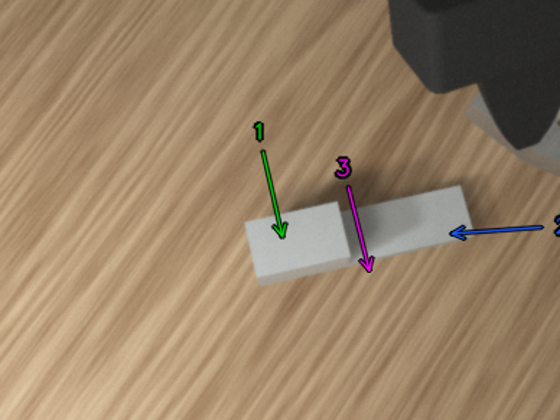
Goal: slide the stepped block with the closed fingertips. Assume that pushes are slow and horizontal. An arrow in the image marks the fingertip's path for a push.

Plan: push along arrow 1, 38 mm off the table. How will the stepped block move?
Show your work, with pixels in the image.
The push goes from [263, 151] to [282, 236].
In the image, it goes mostly down.
The center of mass is at [329, 239]. Projected to the push's height, it's at [331, 235].
The push's line passes left of the center of mass.
Pushing down, left of the center of mass, turns it counterclockwise.
Answer: It slides, and turns counterclockwise by about 10° (seen from above).
